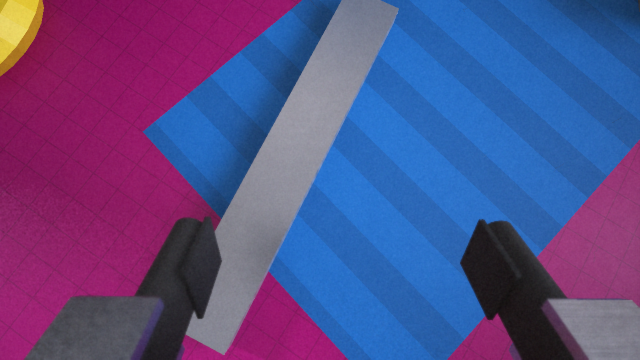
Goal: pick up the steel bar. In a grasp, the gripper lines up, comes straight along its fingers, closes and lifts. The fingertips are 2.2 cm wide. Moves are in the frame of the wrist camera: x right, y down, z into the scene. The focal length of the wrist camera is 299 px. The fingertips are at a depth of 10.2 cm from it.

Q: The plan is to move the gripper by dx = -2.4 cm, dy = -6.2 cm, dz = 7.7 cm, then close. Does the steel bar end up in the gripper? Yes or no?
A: No

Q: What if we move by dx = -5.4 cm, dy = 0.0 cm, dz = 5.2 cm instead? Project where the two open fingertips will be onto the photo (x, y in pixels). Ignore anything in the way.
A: (147, 219) and (314, 220)

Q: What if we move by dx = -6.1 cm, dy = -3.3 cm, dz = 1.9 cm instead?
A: (82, 149) and (295, 152)

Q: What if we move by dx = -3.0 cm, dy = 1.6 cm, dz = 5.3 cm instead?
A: (194, 249) and (360, 251)
